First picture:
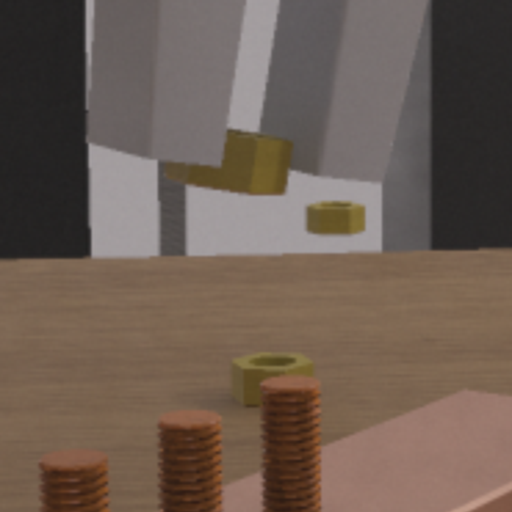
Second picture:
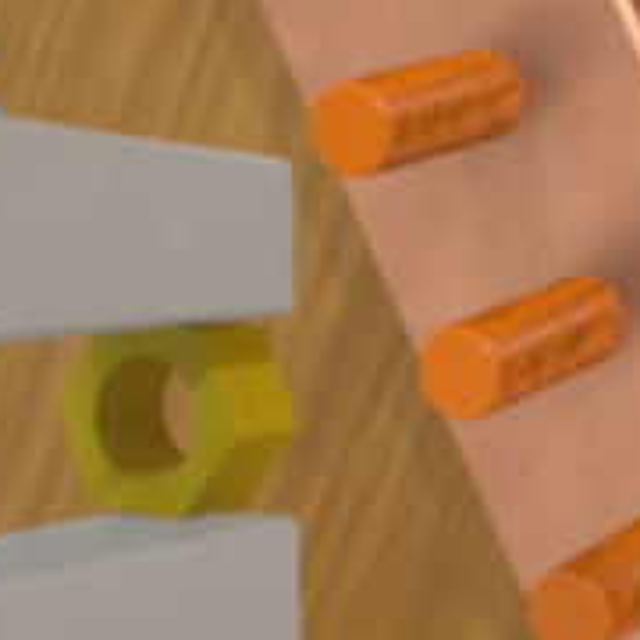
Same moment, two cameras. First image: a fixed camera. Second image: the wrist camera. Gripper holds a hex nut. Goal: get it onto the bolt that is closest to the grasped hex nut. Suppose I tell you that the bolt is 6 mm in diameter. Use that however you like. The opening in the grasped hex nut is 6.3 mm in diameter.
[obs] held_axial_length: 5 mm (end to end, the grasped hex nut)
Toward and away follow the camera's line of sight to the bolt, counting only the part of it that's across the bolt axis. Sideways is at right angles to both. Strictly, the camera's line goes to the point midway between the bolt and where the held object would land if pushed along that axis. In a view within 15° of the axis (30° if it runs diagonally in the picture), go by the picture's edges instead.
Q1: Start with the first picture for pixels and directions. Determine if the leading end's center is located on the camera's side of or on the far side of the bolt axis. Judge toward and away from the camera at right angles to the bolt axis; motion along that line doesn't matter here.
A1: Far side
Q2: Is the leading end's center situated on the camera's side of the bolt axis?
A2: No
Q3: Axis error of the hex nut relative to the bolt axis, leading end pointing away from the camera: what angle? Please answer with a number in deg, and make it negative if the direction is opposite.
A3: -4
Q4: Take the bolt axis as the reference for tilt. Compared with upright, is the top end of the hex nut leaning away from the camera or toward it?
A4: away
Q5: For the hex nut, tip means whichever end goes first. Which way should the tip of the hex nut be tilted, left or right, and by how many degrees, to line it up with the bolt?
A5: Right, 10 degrees
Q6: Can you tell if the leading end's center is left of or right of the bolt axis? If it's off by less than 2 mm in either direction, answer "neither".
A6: Right
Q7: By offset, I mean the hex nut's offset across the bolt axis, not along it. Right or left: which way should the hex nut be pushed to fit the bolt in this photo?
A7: It should be pushed to the left.
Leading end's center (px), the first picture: [224, 186]
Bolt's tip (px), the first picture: [189, 417]
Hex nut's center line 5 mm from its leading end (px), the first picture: [232, 132]
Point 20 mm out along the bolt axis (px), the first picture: [185, 201]
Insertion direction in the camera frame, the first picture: [-0.01, 0.99, 0.15]
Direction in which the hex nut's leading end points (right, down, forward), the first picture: [-0.16, 0.99, 0.06]
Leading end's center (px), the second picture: [213, 407]
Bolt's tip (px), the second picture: [457, 375]
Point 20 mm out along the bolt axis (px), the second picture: [231, 474]
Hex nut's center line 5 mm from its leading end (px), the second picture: [146, 417]
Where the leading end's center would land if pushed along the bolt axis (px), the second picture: [454, 311]
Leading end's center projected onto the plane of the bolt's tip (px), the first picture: [227, 411]
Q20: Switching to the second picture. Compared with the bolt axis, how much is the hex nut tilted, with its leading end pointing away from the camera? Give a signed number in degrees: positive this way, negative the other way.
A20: +5
